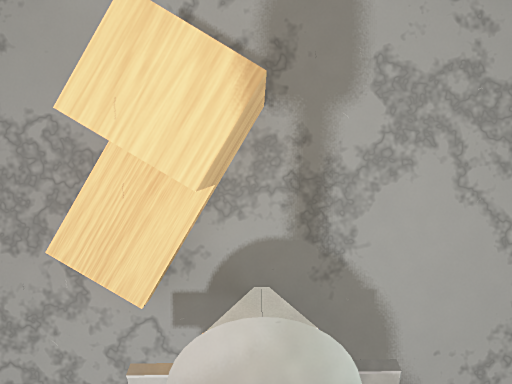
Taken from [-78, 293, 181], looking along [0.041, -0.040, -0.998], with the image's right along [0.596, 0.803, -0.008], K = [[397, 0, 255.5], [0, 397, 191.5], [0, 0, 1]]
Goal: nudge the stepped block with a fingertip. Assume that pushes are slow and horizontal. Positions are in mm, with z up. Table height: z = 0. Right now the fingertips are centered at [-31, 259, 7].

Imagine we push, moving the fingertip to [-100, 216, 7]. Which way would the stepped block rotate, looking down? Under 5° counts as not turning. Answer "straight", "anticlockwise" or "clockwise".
clockwise
